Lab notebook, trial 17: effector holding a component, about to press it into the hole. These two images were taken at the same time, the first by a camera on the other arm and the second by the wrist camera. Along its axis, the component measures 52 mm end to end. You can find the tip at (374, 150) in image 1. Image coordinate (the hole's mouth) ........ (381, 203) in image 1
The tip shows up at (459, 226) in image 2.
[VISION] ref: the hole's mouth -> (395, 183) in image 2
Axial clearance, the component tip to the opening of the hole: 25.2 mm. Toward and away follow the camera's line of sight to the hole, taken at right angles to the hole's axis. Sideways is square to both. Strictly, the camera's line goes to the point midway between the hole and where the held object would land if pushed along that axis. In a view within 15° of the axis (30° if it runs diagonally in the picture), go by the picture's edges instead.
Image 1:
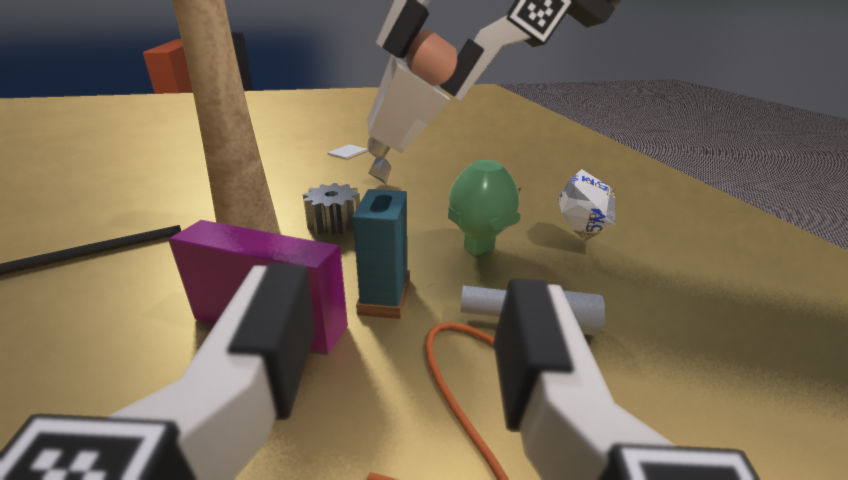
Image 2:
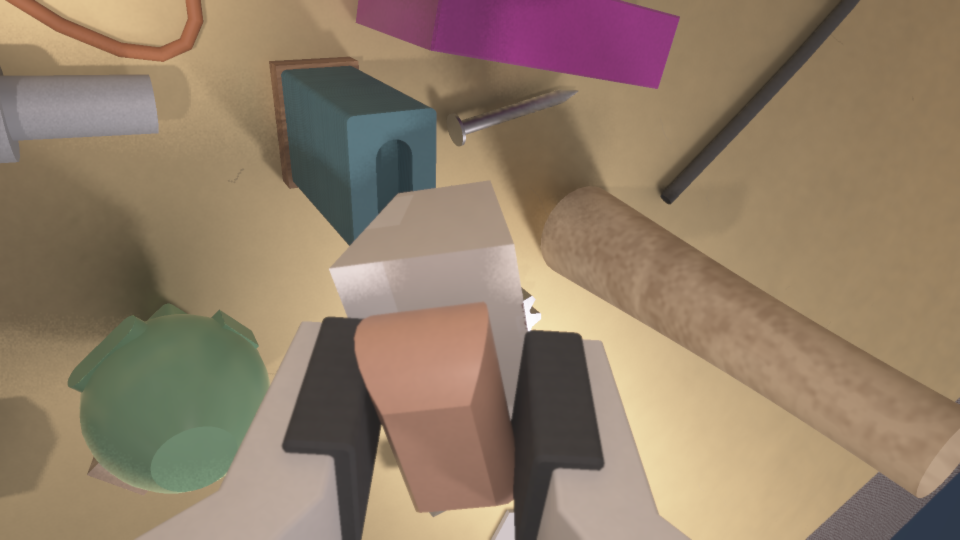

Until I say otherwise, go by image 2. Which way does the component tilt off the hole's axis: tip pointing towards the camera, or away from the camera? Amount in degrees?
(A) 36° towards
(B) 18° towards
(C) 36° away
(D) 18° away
D
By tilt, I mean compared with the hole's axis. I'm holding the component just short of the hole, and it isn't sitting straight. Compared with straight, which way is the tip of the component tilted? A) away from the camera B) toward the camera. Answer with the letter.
A
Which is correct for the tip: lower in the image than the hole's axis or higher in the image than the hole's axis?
Higher
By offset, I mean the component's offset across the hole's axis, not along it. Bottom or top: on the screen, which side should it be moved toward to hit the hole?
bottom
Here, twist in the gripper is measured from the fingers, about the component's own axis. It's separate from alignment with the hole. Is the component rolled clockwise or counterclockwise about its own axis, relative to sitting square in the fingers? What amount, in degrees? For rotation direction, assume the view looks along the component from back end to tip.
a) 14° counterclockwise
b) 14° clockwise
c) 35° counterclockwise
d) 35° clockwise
a
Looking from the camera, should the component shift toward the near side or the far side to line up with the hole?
Near side
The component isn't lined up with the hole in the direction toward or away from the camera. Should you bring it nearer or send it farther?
Nearer
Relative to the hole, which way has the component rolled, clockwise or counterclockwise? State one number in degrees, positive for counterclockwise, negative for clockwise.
+14
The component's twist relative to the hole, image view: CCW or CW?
CCW
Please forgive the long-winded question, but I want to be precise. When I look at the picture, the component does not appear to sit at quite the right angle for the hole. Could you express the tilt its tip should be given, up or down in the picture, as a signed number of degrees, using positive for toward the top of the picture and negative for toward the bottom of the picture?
-26°
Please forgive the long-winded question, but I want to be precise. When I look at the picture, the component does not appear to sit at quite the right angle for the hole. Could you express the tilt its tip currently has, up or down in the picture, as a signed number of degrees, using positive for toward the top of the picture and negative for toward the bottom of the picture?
+26°
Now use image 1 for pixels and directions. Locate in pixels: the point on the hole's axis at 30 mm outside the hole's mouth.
(378, 139)
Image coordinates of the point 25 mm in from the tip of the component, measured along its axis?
(404, 99)
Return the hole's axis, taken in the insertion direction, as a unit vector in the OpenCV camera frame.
[-0.02, 0.87, 0.50]
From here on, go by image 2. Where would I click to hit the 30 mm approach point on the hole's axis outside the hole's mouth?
(463, 238)
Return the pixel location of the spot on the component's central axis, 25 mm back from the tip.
(453, 313)
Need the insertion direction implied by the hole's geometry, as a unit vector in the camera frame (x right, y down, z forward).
[-0.51, -0.43, 0.75]
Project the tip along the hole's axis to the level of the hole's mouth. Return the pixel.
(403, 182)
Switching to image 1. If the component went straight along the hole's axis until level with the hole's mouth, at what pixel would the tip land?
(377, 202)
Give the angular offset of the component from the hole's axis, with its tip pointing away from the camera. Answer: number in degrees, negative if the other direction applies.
-1
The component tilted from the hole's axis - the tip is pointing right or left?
Left
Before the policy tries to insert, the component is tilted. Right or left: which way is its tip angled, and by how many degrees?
Left, 32 degrees
